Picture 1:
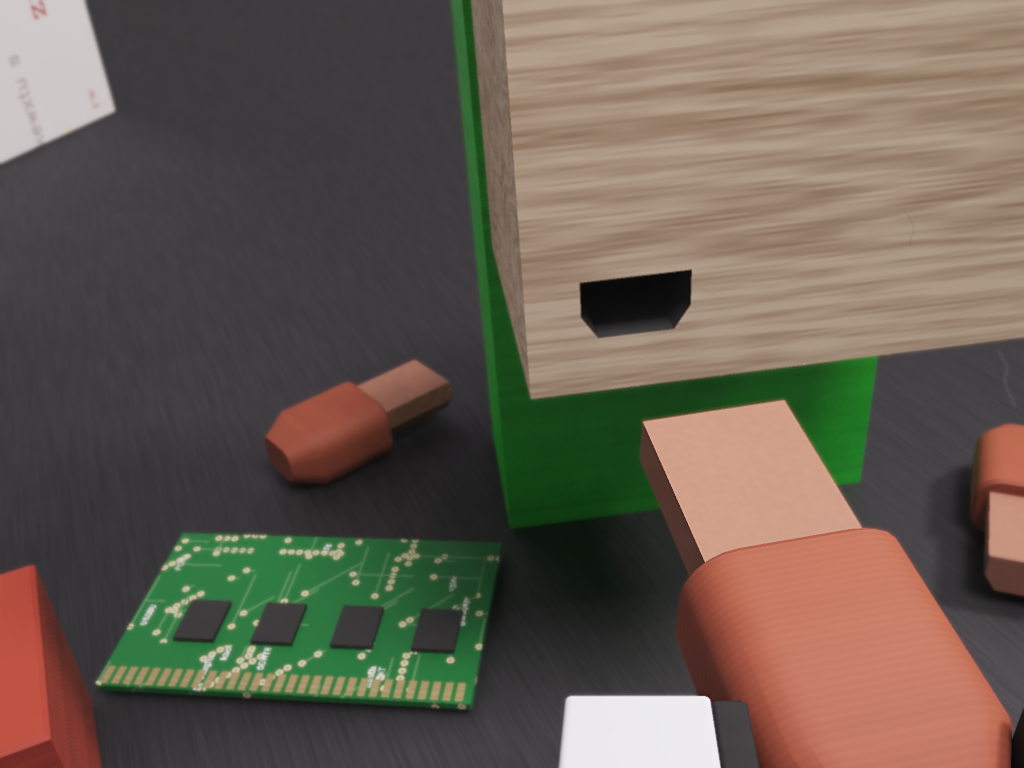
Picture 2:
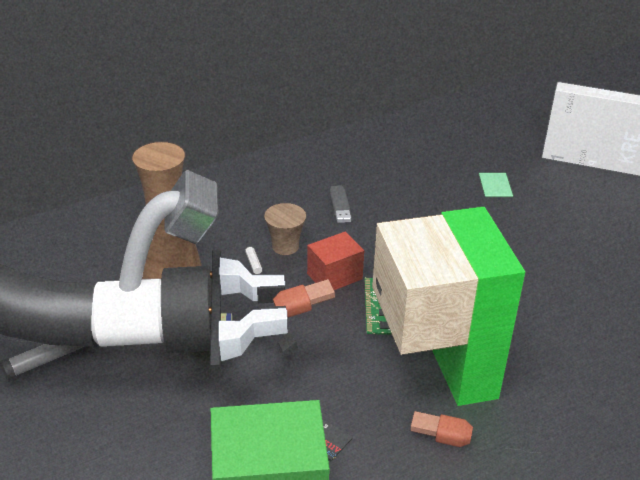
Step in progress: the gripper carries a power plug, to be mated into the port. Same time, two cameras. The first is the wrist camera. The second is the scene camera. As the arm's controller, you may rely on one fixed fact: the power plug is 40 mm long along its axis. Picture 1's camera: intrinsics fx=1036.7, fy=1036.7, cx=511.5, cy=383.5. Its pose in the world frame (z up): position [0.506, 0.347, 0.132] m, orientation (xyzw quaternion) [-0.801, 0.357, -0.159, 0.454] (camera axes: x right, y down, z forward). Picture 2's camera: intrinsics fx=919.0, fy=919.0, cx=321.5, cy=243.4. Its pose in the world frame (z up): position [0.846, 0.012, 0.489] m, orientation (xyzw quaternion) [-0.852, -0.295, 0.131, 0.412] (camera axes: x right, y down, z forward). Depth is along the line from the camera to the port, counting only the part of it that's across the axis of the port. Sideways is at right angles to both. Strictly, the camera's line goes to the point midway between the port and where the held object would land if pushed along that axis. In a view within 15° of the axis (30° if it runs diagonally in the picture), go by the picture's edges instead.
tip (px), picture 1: (708, 439)
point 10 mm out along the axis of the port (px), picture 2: (364, 289)
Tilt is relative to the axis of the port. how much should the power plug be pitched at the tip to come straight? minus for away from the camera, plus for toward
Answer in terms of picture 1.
-9°
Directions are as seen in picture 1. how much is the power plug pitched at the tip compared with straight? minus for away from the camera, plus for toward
+9°
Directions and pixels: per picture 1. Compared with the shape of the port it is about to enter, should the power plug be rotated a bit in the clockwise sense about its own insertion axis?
No
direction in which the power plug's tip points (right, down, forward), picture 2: [0.95, -0.28, 0.15]
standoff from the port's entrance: 33 mm
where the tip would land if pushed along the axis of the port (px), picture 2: (378, 283)
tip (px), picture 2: (332, 289)
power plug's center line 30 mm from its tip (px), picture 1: (852, 724)
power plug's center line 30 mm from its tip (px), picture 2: (290, 302)
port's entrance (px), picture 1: (636, 305)
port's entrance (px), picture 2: (378, 287)
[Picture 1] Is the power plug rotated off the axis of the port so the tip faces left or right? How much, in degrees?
left, 1 degree
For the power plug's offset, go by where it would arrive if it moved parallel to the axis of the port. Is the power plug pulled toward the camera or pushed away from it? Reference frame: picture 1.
pulled
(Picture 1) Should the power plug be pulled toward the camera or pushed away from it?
pushed
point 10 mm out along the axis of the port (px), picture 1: (655, 346)
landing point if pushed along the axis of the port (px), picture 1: (631, 281)
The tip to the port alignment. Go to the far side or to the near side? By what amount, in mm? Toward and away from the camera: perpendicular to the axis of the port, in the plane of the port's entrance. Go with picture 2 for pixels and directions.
far side, 2 mm
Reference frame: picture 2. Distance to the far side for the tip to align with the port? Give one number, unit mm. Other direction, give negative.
2
